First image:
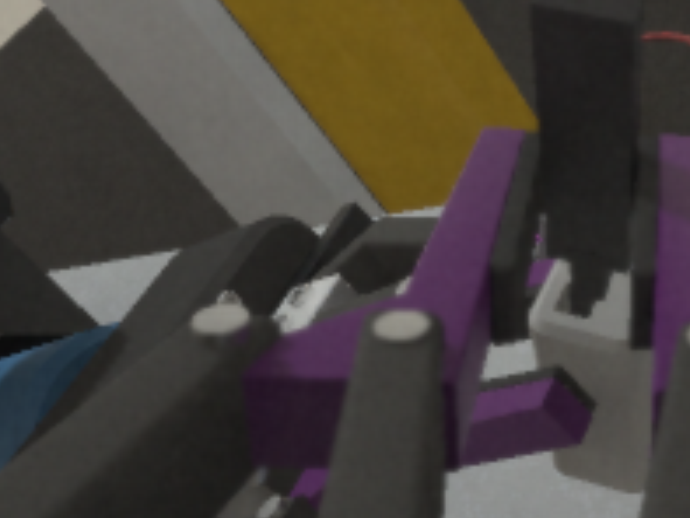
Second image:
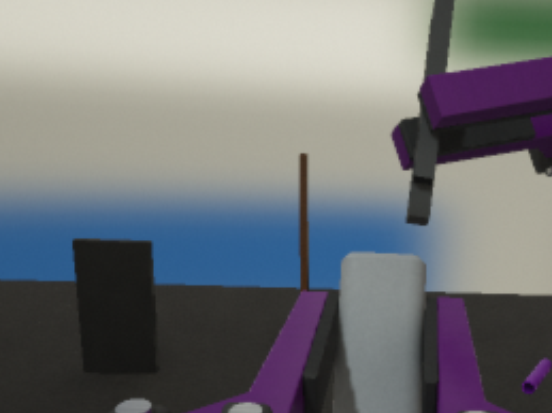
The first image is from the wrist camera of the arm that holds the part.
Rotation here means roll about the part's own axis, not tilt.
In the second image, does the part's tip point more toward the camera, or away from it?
Toward

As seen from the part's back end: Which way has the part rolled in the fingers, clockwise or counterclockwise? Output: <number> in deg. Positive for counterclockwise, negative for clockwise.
-12
